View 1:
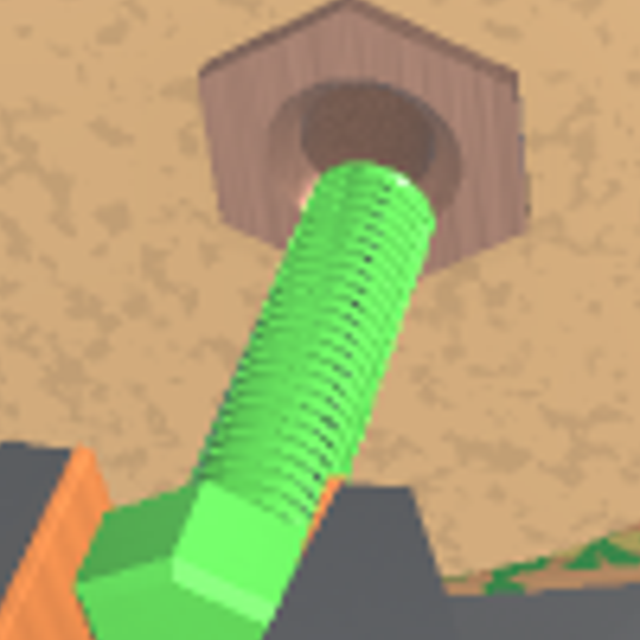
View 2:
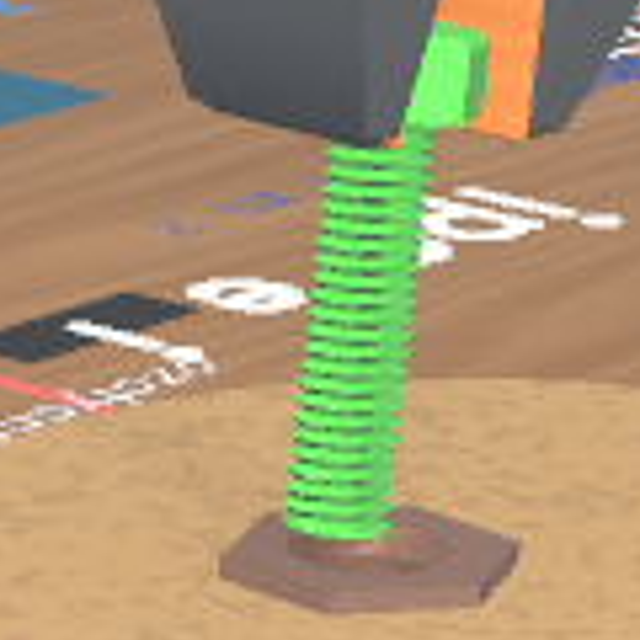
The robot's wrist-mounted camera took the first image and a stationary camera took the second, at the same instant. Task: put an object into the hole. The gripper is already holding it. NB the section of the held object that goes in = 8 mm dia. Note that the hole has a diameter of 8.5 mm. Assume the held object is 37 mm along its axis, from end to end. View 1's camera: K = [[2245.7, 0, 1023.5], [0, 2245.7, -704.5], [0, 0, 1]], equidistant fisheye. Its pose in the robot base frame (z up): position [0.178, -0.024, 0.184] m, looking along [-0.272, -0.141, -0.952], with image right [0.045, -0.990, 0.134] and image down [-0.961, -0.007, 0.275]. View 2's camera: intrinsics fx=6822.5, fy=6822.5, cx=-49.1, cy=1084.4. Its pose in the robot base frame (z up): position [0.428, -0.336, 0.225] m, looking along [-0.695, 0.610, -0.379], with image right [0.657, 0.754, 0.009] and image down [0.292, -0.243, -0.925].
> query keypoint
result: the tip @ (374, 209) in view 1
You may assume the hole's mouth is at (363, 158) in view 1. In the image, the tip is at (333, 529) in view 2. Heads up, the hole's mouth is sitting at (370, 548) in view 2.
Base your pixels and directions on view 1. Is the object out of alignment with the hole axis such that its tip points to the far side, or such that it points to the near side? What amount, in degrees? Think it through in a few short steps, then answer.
If it were straight, the object would be seen about 40° from end-on
It's seen about 43° from end-on
Its rear end leans 43 - 40 = 3° to the far side, so its tip points to the near side
So: near side, 3 degrees
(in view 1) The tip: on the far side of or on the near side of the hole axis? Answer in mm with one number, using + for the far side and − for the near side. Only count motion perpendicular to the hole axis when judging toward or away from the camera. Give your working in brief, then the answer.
View 1: tip at (374, 209), hole at (363, 158)
View 2: tip at (333, 529), hole at (370, 548)
Let g be the gap along the axis, d the offset away from view 1's camera, and s the offset to the right in view 1
s ≈ 1.2 mm
In view 1 it looks 2.9 mm out along the axis: 0.63 g + 0.78 d - 0.01 s = 2.9
In view 2 it looks 1.3 mm out along the axis: 0.95 g + 0.26 d - 0.16 s = 1.3
Solving: g = 0.7 mm, d = 3.2 mm
So: 3.2
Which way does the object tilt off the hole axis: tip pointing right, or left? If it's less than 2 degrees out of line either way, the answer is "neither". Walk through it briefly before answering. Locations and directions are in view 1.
Tip at (374, 209)
30 mm back along its center line: (237, 564)
If it were straight, that would be at (316, 567)
The difference has a component of 78.7 px left
At about 19.73 px/mm, that's 78.7 / 19.73 = 4.0 mm
Its rear end leans asin(4.0 / 30) = 8° that way, so its tip points right
So: right
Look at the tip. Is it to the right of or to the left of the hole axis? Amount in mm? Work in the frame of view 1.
right, 1.2 mm
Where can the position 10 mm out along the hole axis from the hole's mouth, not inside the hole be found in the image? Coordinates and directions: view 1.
(344, 263)
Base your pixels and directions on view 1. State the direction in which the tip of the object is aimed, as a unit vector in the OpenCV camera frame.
[0.01, -0.28, 0.96]
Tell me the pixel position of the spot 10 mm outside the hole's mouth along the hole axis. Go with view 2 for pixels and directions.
(374, 415)
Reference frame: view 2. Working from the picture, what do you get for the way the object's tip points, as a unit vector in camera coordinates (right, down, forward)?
[-0.11, 0.95, 0.28]
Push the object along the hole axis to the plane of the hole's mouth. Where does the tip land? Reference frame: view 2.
(333, 538)
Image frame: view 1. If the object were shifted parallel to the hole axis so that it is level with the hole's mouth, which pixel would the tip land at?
(375, 202)
